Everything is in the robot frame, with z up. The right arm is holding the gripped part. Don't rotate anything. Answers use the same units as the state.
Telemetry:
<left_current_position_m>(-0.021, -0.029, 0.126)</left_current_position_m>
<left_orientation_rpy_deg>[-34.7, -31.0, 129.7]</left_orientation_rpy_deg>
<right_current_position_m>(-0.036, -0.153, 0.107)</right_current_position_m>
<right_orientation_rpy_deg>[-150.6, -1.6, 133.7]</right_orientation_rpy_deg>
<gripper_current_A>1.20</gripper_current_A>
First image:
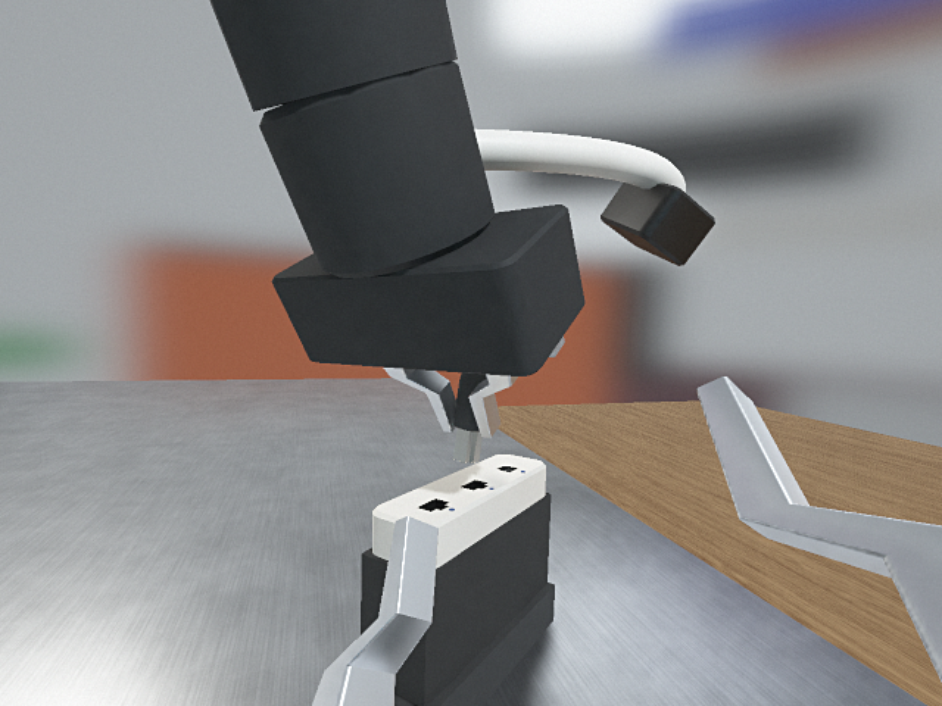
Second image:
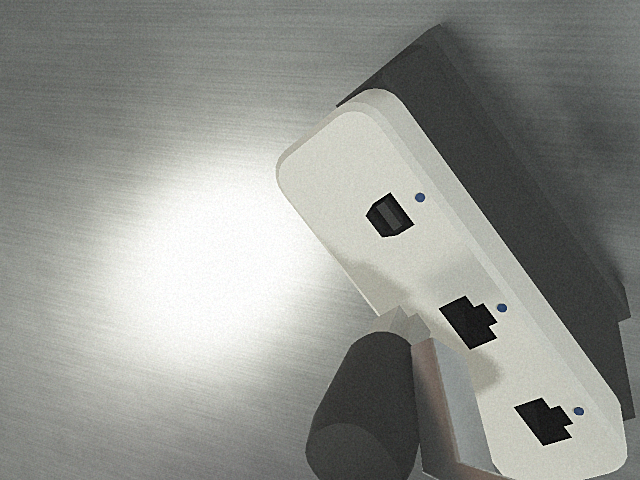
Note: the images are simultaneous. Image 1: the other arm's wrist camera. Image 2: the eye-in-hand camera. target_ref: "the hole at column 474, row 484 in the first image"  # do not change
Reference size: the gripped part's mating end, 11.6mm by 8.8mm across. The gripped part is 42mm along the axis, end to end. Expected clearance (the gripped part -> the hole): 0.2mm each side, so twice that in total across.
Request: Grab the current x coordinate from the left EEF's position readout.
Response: -0.021
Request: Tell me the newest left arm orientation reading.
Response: [-34.7, -31.0, 129.7]
